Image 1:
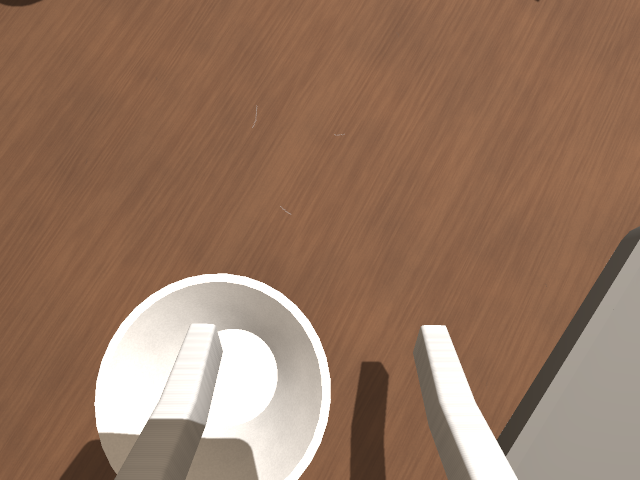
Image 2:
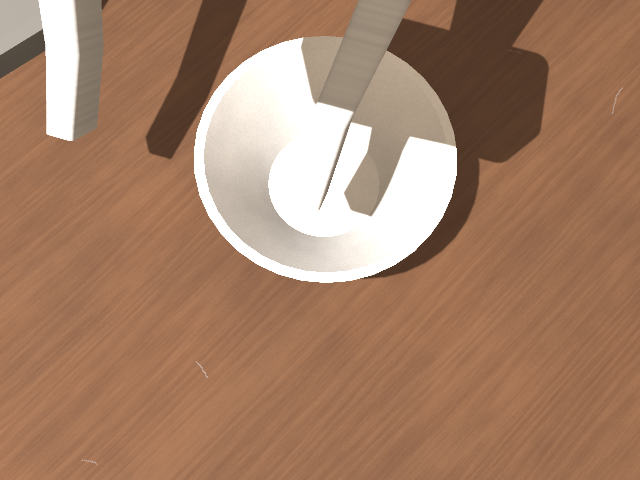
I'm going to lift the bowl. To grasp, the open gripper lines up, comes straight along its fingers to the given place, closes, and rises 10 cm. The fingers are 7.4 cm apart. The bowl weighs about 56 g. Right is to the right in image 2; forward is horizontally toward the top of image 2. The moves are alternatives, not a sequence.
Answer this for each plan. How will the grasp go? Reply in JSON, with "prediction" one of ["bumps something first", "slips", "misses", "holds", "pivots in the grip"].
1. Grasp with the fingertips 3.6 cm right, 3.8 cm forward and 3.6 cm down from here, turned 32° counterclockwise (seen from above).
{"prediction": "slips"}
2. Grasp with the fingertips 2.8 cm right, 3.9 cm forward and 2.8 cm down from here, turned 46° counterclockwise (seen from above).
{"prediction": "slips"}
